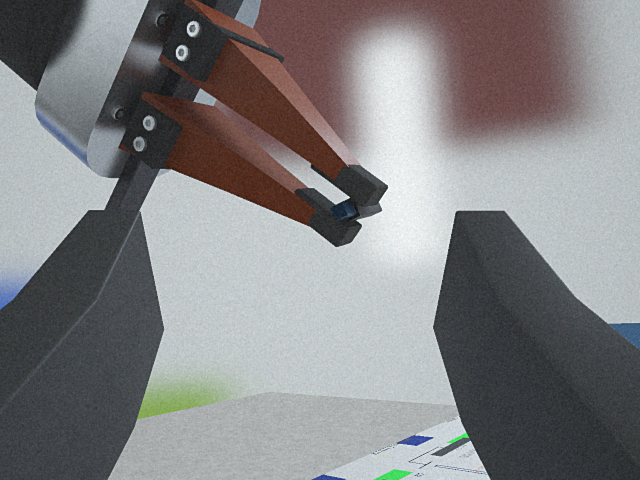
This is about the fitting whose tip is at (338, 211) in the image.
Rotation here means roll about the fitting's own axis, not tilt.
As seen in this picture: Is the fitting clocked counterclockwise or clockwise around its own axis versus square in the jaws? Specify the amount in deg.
30.5° clockwise
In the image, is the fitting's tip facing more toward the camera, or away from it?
Toward
